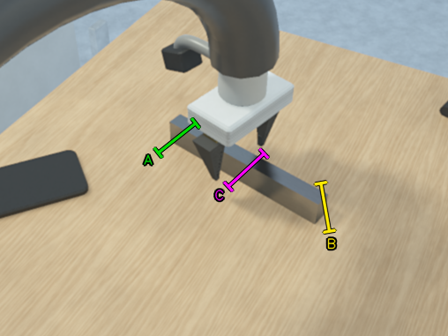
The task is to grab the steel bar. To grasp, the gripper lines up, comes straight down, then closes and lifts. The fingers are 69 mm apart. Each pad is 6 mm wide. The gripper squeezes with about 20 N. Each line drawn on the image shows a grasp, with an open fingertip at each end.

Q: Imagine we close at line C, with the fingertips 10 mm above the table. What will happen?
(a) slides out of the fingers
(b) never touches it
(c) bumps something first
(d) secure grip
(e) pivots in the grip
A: d
